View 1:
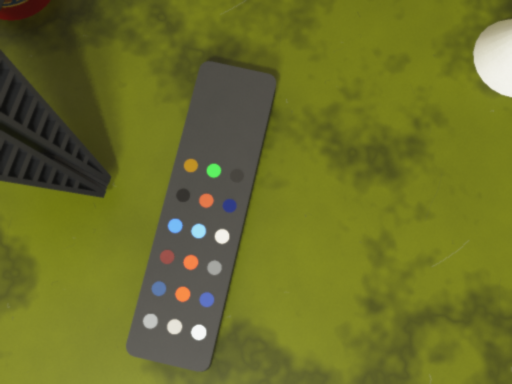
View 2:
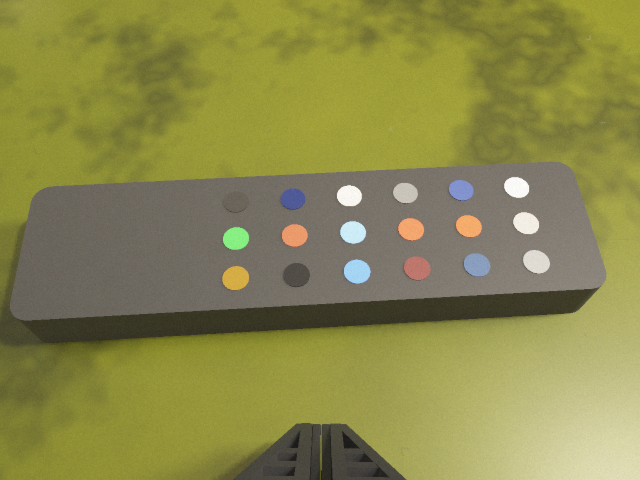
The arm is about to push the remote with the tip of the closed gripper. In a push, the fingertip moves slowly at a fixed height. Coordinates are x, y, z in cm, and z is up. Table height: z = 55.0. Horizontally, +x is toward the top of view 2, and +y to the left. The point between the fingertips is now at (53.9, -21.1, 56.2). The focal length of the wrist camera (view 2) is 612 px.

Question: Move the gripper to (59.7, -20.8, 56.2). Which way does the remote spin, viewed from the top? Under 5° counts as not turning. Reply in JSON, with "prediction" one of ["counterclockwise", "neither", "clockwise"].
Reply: {"prediction": "neither"}

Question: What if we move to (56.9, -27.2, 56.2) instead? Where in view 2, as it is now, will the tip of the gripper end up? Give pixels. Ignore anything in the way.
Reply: (556, 331)

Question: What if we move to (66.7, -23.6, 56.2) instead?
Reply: (394, 59)
